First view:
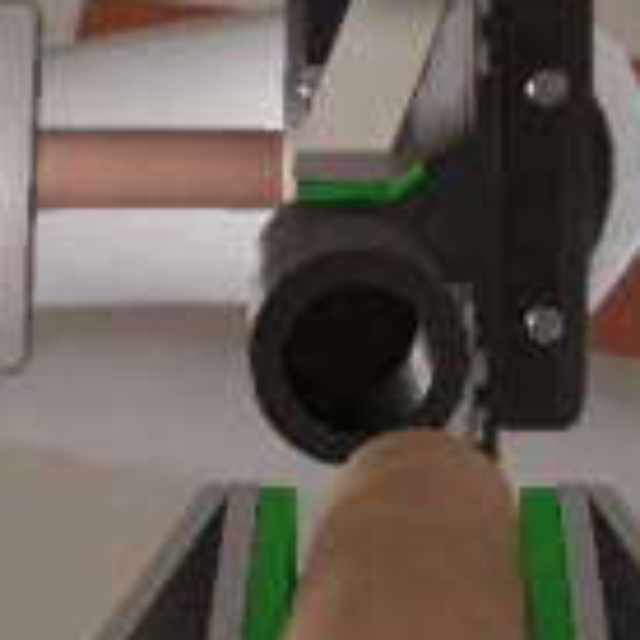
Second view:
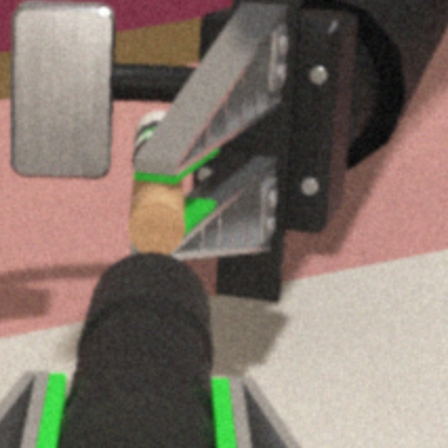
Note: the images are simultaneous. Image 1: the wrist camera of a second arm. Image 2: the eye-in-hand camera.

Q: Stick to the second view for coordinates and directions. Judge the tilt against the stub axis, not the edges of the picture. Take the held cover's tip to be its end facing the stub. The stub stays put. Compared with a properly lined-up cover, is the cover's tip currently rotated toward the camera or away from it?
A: The tip is rotated 5° away from the camera.
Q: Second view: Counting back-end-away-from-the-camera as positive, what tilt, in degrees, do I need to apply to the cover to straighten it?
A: 5 degrees
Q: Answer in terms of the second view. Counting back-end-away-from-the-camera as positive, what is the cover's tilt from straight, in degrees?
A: -5 degrees
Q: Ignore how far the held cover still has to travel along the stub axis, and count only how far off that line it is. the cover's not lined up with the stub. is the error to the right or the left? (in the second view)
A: to the left
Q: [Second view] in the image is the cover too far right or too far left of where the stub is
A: too far left
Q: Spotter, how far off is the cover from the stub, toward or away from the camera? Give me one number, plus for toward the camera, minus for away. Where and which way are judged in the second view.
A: +6.8 mm
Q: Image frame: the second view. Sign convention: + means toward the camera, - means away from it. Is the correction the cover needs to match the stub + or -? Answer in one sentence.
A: The correction is -.
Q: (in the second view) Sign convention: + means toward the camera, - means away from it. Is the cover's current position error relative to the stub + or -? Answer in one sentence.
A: The error is +.
